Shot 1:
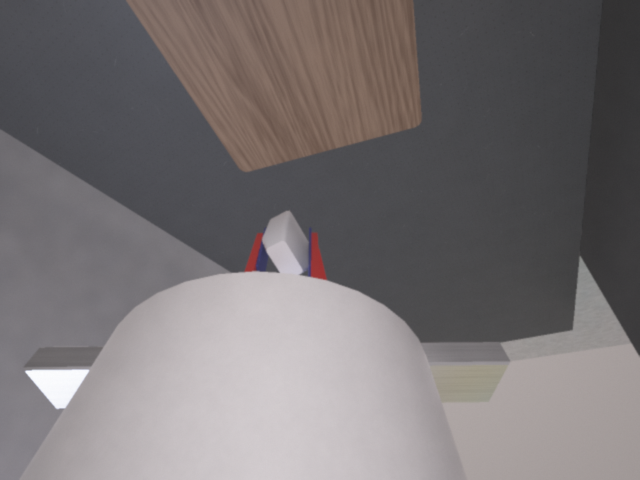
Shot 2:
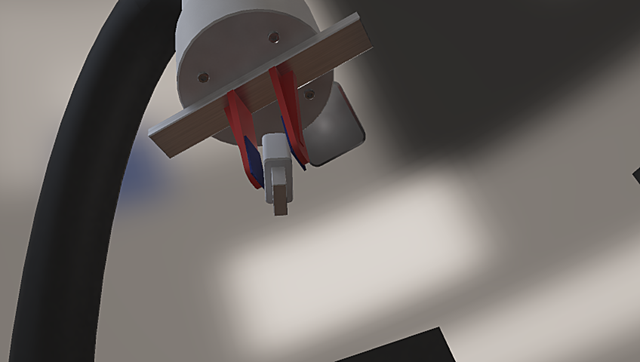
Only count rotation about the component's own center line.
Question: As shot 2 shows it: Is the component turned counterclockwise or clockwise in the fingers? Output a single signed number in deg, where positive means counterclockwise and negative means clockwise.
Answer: -28.0
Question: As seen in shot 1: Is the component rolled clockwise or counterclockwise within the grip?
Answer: counterclockwise
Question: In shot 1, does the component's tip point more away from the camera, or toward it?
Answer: away
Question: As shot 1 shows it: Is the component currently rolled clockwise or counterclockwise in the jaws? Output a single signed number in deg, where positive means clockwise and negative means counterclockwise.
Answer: -28.0
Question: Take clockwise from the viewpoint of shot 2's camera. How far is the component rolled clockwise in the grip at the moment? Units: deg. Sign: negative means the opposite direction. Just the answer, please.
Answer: 28.0
